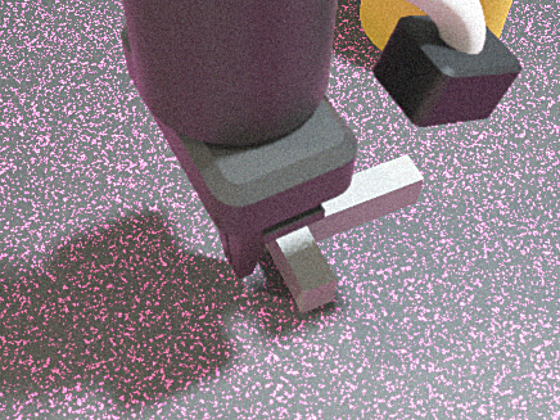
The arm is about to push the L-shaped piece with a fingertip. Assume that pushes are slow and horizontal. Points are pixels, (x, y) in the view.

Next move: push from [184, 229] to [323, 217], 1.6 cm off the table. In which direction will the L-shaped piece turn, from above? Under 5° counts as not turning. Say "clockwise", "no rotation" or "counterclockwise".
no rotation
